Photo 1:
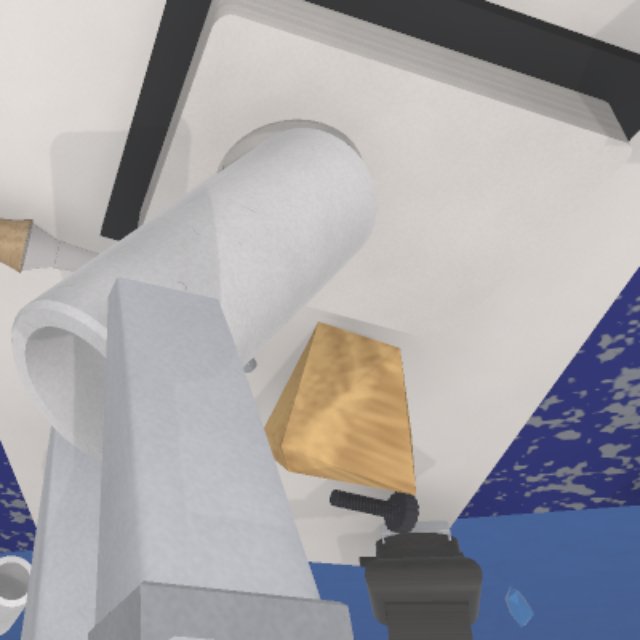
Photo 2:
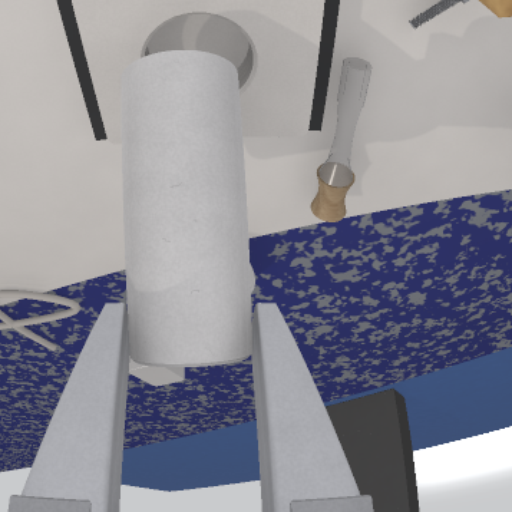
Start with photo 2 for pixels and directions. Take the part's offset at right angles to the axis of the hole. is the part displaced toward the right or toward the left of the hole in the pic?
toward the left

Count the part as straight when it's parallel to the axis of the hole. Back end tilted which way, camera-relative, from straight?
Away from the camera.

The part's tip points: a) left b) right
a

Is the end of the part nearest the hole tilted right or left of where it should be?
left

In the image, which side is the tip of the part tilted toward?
Left

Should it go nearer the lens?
No

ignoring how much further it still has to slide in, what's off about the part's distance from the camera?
it's too close
